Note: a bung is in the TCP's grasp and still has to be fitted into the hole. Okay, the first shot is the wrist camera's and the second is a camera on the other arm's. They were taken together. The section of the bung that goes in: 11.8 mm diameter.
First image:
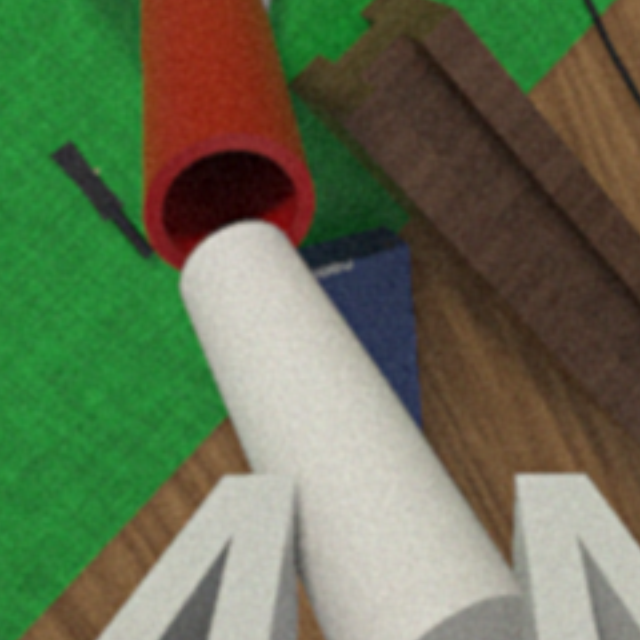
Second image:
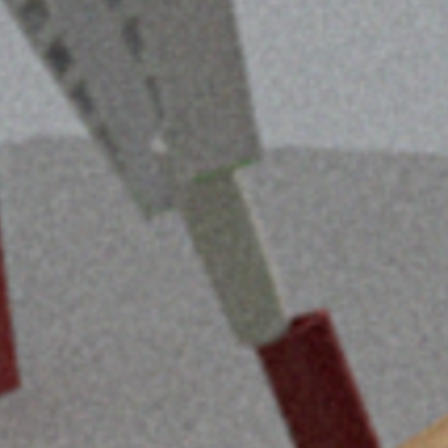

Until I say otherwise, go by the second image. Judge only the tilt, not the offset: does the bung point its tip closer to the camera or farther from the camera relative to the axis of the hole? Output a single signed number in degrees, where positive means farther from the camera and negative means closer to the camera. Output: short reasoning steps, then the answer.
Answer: If it were straight, the bung would be seen about 80° from end-on
It's seen about 63° from end-on
Its rear end leans 80 - 63 = 17° closer to the camera, so its tip points farther from the camera
Answer: 17
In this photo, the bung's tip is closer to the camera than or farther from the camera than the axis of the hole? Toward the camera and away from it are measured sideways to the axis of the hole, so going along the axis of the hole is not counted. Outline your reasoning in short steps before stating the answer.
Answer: The second image: tip at (262, 329), hole at (289, 325)
The first image: tip at (236, 270), hole at (230, 208)
Let g be the gap along the axis, d the offset away from the second image's camera, and s the offset to the right in the second image
s ≈ -4.7 mm
In the second image it looks 1.1 mm out along the axis: 0.98 g + 0.18 d = 1.1
In the first image it looks -0.2 mm across the axis (right is positive): -0.86 d + 0.52 s = -0.2
Solving: g = 1.6 mm, d = -2.6 mm
Answer: Closer
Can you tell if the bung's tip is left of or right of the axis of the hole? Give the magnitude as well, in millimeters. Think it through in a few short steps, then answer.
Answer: Tip at (262, 329), hole at (289, 325)
Gap along the axis ≈ 1.6 mm
Pushed straight in, it lands at (266, 337)
Its miss has a component of 26.2 px left
Scale that way ≈ 5.6 px/mm
Offset = 26.2 / 5.6 = 4.7 mm
Answer: 4.7 mm left
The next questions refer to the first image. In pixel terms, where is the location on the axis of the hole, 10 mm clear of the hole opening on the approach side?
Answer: (239, 276)
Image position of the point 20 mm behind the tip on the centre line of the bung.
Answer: (328, 439)
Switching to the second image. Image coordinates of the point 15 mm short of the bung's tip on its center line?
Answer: (234, 257)
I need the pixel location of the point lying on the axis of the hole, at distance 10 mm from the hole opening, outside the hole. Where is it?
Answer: (269, 274)
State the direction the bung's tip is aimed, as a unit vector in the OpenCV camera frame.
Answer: [0.27, 0.85, 0.45]
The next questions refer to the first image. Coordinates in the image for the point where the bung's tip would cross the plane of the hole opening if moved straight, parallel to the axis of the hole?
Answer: (235, 259)
